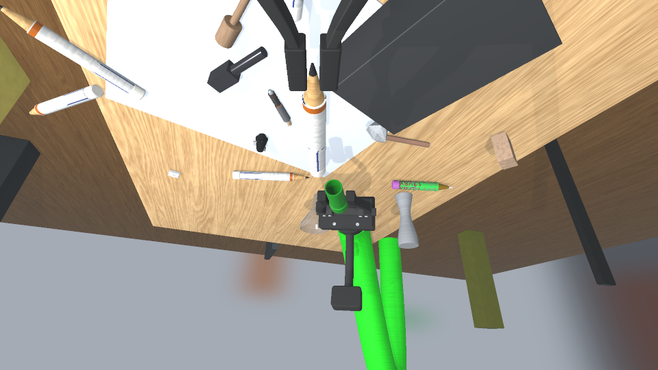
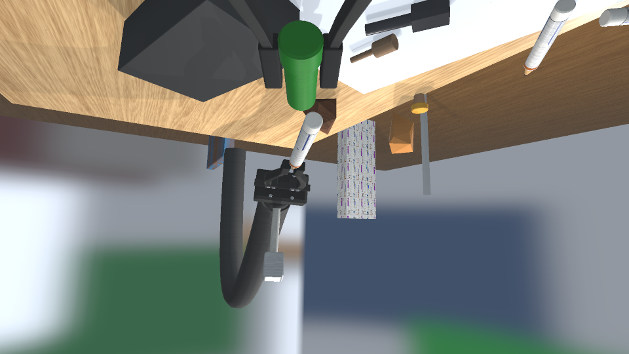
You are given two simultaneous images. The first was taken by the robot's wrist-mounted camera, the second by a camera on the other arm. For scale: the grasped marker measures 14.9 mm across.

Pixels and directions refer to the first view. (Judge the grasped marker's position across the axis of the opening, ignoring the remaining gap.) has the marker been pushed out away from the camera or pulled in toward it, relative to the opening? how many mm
pushed out away from the camera, 5.6 mm
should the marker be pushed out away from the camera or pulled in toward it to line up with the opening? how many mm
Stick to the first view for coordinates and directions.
pulled in toward the camera, 5.6 mm
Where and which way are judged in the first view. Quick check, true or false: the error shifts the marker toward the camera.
False
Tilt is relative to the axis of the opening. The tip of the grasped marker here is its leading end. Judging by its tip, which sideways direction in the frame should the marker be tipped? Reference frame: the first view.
Right
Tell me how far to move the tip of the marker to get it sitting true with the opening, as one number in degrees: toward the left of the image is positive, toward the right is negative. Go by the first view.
-8.1°
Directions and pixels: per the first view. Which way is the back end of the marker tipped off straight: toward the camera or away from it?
The back end is tipped toward the camera.
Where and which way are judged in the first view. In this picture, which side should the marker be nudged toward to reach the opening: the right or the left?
It should be nudged toward the right.
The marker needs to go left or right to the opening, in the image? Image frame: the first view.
Right
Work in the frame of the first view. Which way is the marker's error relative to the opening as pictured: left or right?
Left
